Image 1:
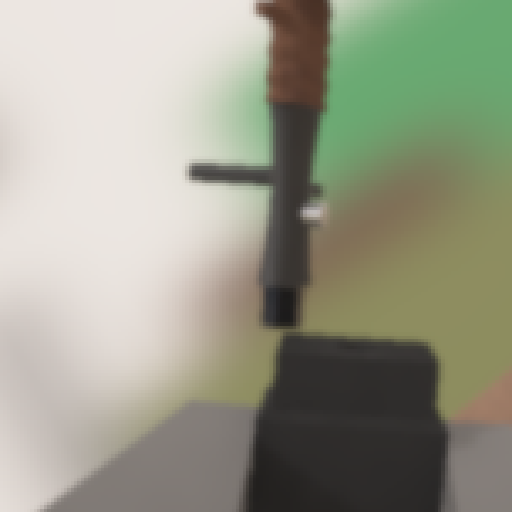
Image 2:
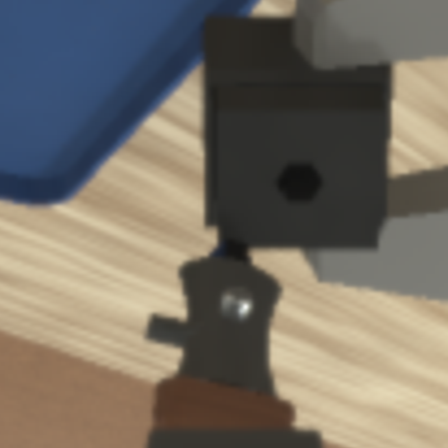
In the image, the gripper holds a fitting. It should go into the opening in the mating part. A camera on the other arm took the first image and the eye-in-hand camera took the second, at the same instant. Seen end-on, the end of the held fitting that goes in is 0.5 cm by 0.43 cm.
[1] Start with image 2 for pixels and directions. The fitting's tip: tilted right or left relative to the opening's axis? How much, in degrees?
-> 1° right

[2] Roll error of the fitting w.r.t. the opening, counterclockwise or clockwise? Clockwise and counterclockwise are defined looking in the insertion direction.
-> clockwise

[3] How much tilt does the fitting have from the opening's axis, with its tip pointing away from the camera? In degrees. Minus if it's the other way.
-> -1

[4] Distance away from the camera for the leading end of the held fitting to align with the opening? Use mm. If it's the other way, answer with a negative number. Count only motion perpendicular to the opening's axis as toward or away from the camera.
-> -9

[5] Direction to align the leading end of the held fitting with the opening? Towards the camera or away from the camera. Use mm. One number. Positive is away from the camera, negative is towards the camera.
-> -9

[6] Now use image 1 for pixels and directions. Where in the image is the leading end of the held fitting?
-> (281,327)

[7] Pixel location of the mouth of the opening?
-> (356,346)

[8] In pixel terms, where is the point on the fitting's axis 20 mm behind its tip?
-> (293,158)

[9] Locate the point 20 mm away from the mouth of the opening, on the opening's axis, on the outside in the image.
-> (371,168)

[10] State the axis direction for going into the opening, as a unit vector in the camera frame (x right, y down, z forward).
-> [-0.08, 0.99, -0.12]

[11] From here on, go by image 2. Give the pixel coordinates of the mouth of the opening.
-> (299,182)

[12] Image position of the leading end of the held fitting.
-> (231,255)

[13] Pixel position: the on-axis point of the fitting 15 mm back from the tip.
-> (228,336)

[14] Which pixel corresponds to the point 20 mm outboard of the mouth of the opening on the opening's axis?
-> (307,285)

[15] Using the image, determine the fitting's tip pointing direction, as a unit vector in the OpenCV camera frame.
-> [0.02, -0.60, 0.80]

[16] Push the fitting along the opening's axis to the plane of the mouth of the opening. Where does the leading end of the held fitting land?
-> (231,252)

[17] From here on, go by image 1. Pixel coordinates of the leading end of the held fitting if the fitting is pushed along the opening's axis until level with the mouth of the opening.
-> (280,332)
